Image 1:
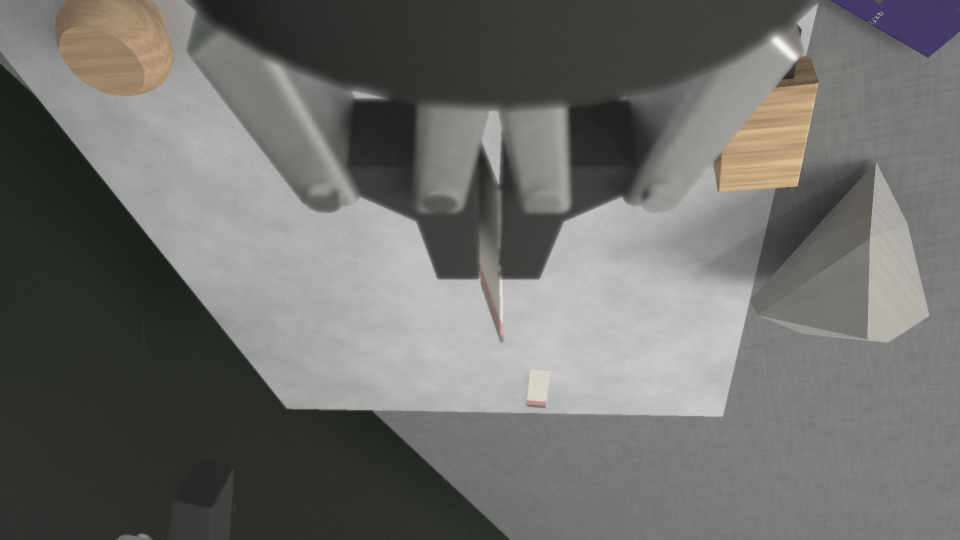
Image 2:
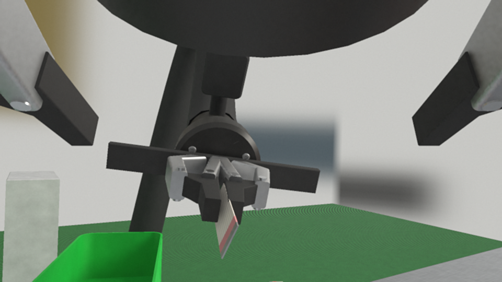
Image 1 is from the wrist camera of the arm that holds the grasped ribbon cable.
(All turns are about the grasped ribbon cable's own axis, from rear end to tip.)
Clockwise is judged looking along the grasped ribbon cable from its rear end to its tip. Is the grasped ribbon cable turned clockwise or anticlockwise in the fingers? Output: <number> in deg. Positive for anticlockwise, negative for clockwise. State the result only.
17

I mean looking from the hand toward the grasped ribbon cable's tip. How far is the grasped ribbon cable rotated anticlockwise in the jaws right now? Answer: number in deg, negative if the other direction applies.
17
